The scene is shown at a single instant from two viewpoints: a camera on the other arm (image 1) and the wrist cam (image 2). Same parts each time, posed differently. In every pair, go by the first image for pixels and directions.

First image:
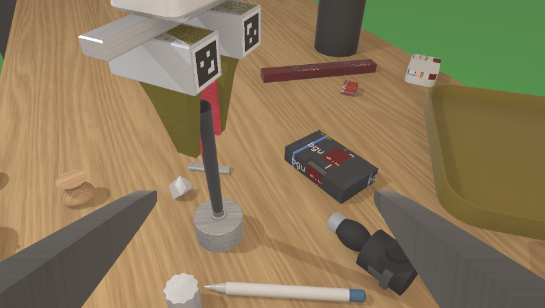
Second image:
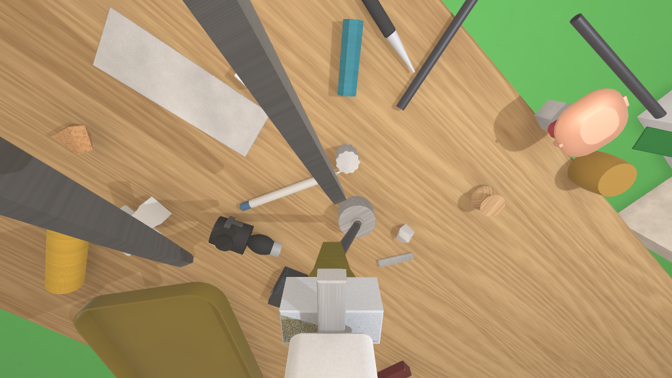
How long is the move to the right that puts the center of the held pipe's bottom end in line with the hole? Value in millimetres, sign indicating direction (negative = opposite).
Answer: 0.4
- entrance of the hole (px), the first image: x=218, y=212
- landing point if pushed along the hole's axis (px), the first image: x=218, y=217
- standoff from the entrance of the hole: 10.1 mm

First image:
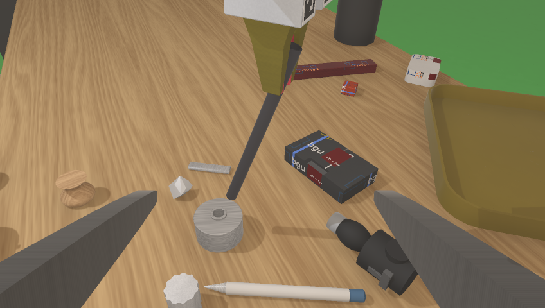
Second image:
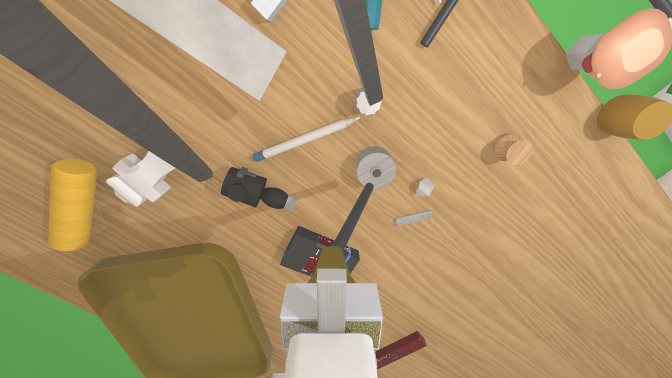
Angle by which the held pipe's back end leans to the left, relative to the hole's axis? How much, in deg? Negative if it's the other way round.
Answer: -16
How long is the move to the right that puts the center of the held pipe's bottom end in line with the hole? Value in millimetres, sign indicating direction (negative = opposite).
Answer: -10.4
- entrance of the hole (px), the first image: x=218, y=212
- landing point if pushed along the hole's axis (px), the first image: x=232, y=210
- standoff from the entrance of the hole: 16.0 mm
